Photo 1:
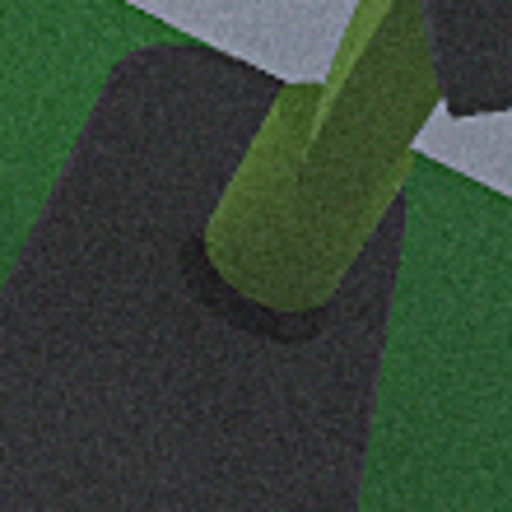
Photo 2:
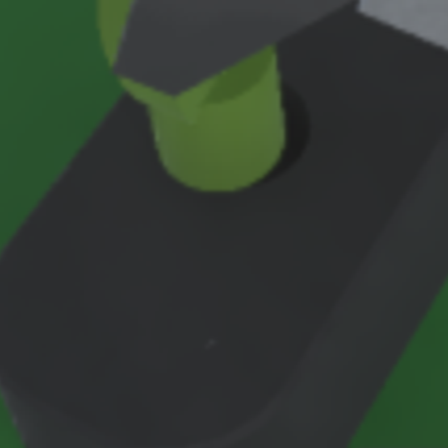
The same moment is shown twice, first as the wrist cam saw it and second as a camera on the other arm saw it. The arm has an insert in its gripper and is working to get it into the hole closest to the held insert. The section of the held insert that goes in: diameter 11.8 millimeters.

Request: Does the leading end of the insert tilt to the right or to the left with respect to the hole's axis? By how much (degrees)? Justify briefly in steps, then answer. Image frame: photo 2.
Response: Leading end at (221, 140)
10 mm back along its center line: (210, 78)
If it were straight, that would be at (210, 78)
The difference has a component of 0.1 px to the left
At about 11.34 px/mm, that's 0.1 / 11.34 = 0.0 mm
Its top leans asin(0.0 / 10) = 0° that way
=> 0°

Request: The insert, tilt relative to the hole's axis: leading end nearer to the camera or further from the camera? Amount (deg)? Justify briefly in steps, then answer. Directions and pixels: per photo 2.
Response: If it were straight, the insert would be seen about 34° from end-on
It's seen about 34° from end-on
Its top leans 34 - 34 = 0°
=> 0°

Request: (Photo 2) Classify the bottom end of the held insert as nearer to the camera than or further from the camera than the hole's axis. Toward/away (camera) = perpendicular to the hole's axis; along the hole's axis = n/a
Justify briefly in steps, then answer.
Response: Photo 2: leading end at (221, 140), hole at (239, 127)
Photo 1: leading end at (268, 262), hole at (255, 282)
Let g be the gap along the axis, d the offset away from photo 2's camera, and s the offset to the right in photo 2
s ≈ -1.8 mm
In photo 2 it looks -1.0 mm out along the axis: 0.57 g + 0.82 d + 0.01 s = -1.0
In photo 1 it looks 2.0 mm out along the axis: 0.81 g - 0.4 d - 0.43 s = 2.0
Solving: g = 0.7 mm, d = -1.7 mm
=> Nearer

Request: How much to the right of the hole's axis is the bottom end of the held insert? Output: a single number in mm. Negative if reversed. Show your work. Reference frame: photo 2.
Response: Leading end at (221, 140), hole at (239, 127)
Gap along the axis ≈ 0.7 mm
Pushed straight in, it lands at (222, 145)
Its miss has a component of 19.6 px to the left
Scale that way ≈ 10.7 px/mm
Offset = 19.6 / 10.7 = 1.8 mm
=> -1.8
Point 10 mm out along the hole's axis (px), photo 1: (308, 193)
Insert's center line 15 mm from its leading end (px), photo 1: (349, 125)
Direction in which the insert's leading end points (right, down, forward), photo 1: [-0.43, 0.66, 0.61]
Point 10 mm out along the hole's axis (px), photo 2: (229, 65)
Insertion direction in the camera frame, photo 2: [0.03, 0.59, 0.80]
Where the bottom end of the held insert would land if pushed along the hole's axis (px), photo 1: (264, 268)
